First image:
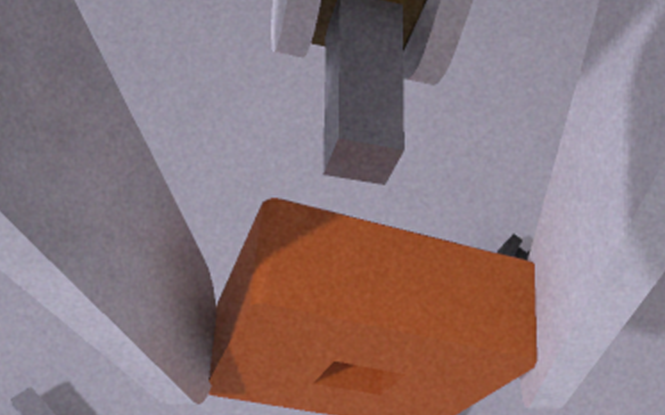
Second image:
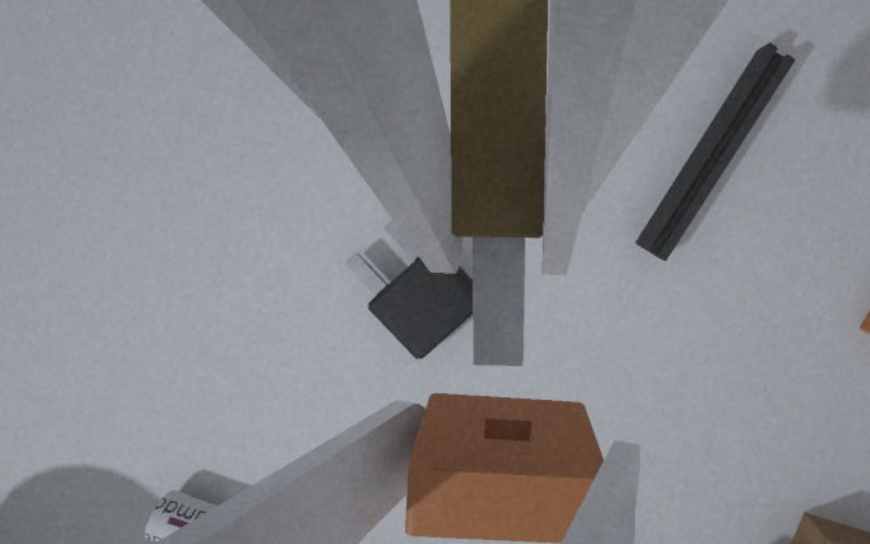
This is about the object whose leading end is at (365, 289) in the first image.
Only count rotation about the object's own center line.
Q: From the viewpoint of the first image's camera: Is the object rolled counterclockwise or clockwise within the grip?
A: Clockwise
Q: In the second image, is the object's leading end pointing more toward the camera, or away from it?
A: Toward
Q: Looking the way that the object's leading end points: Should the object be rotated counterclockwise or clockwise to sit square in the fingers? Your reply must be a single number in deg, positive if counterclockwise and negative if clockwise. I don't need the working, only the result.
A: +22
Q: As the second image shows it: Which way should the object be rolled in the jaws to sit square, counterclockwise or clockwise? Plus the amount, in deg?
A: 22° clockwise
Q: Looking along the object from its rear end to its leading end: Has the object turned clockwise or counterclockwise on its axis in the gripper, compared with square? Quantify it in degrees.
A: 22° clockwise
